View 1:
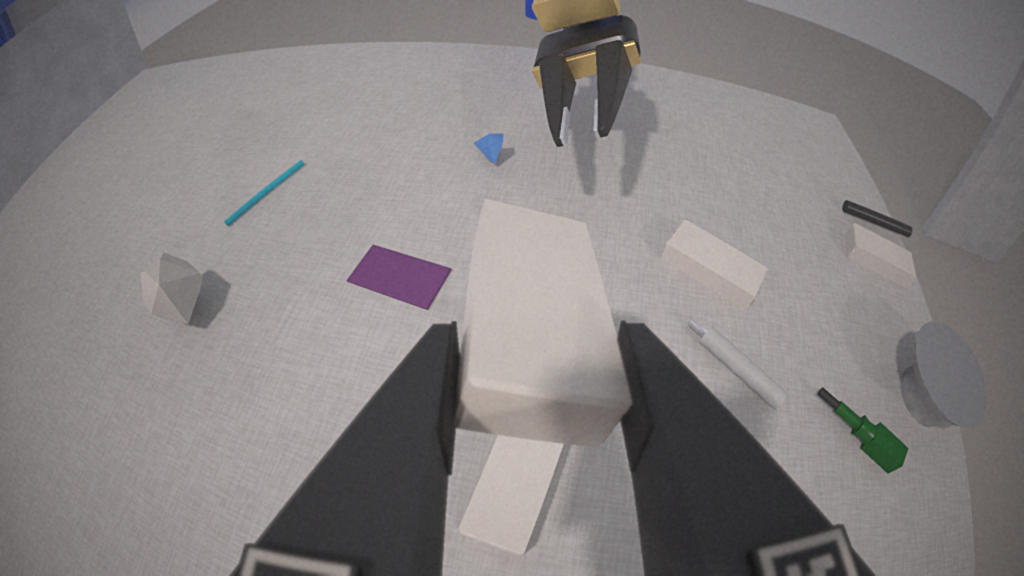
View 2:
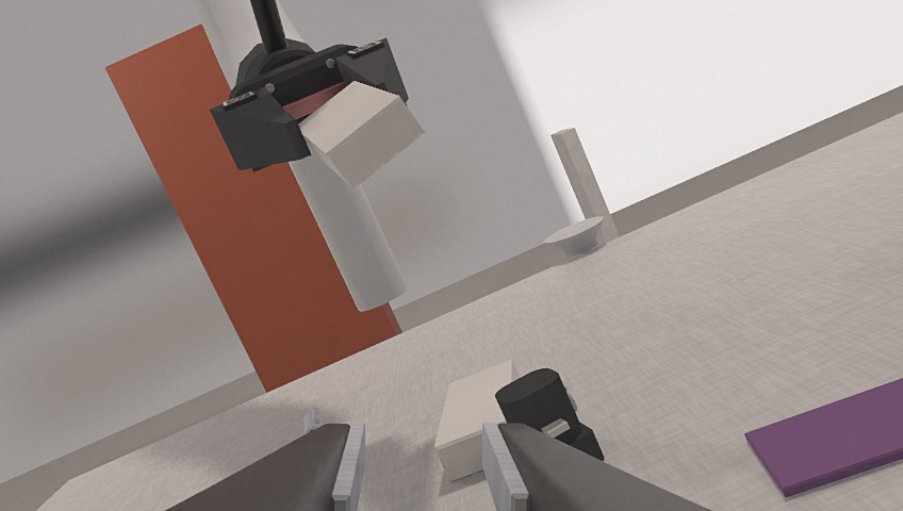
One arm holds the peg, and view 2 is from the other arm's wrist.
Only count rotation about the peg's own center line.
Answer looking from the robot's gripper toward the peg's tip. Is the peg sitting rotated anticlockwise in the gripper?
no
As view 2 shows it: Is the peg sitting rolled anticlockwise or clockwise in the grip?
anticlockwise
